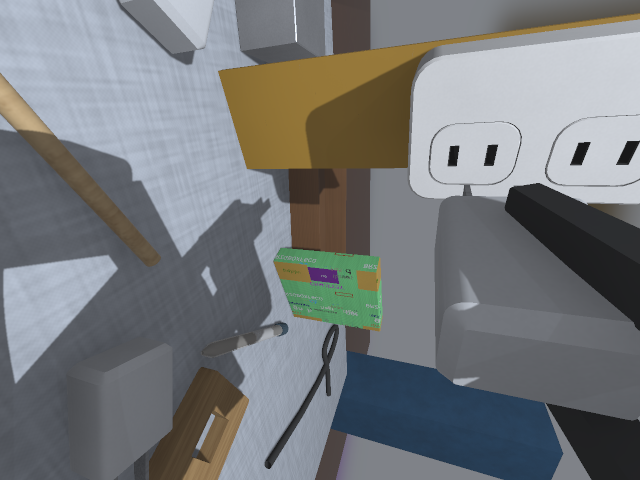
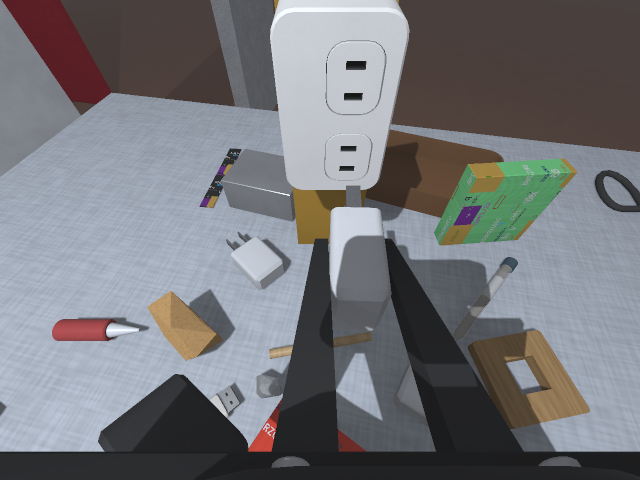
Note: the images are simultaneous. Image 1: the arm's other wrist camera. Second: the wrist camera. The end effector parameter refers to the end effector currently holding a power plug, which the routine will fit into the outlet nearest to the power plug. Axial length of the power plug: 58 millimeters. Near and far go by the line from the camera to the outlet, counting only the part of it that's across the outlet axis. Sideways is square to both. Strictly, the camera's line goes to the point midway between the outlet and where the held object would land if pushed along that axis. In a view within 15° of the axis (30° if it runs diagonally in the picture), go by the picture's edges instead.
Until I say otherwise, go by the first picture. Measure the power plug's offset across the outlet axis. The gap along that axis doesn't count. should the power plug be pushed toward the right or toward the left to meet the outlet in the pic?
toward the left
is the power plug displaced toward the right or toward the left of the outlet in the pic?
toward the right
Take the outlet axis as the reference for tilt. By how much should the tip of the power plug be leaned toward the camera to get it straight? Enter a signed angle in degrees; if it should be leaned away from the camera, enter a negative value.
1.8°
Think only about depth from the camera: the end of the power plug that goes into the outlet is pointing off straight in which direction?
Away from the camera
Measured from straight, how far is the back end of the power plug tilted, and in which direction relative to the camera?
1.8°, toward the camera
